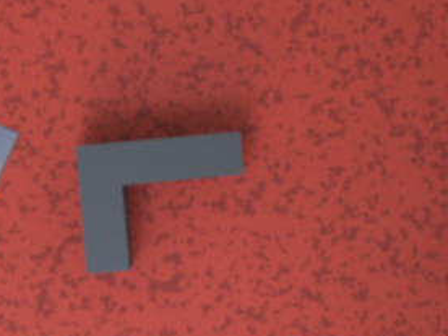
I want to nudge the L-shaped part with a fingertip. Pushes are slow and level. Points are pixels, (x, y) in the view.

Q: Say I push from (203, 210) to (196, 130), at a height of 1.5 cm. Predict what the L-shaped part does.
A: It slides, and turns counterclockwise by about 35° (seen from above).
